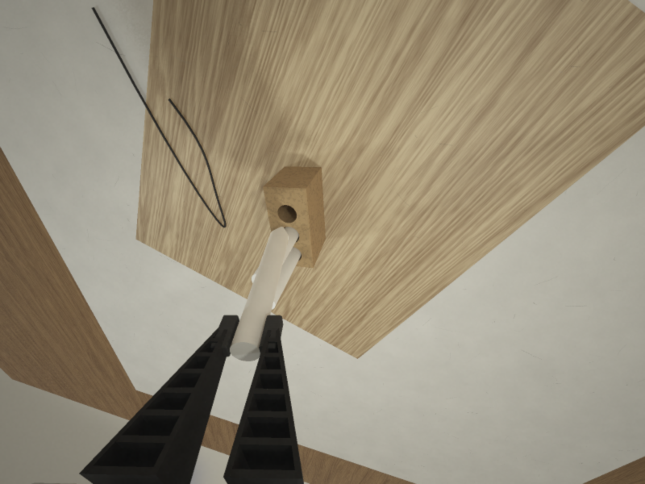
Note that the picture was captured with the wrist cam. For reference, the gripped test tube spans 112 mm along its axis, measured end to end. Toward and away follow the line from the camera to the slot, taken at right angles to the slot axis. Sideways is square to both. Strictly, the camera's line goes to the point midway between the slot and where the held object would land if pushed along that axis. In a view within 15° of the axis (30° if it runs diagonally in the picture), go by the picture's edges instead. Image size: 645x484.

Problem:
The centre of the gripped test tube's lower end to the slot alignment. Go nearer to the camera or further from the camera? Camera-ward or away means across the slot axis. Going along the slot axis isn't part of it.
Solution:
nearer
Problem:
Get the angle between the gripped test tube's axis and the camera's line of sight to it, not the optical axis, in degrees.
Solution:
32°
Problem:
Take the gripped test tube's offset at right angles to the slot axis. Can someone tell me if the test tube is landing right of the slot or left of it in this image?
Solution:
It's landing right of it.
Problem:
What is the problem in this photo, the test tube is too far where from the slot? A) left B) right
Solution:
B
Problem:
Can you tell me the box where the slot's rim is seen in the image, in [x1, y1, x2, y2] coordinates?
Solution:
[277, 204, 296, 223]
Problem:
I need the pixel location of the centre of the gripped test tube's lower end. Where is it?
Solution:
(281, 228)
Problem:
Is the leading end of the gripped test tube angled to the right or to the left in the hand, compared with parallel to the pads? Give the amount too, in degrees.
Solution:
0°
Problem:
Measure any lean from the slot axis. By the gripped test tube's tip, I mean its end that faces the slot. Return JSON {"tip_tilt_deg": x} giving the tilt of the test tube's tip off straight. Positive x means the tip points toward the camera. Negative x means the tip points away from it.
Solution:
{"tip_tilt_deg": -7}
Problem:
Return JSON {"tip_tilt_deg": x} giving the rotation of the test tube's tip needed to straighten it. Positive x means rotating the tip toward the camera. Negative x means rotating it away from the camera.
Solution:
{"tip_tilt_deg": 7}
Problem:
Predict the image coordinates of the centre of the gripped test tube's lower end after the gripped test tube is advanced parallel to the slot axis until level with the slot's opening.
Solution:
(287, 220)
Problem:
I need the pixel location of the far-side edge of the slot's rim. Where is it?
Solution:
(282, 220)
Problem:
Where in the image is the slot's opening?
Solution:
(287, 214)
